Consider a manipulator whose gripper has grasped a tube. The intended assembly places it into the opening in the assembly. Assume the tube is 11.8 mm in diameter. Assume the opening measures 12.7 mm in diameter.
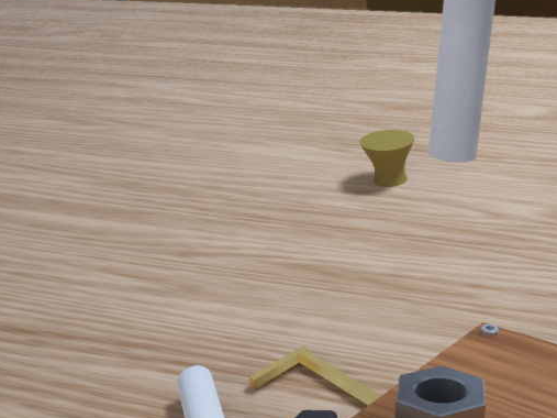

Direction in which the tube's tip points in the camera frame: [-0.11, 0.95, 0.29]
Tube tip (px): [452, 154]
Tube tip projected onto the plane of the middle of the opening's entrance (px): [441, 366]
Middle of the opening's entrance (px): [441, 388]
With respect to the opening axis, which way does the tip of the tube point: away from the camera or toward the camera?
Away
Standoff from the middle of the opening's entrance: 57 mm
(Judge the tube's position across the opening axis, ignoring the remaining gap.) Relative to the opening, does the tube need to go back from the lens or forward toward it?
Forward toward the lens, 11 mm.
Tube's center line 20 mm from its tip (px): [461, 74]
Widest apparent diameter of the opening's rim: 51 px
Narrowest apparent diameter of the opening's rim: 26 px
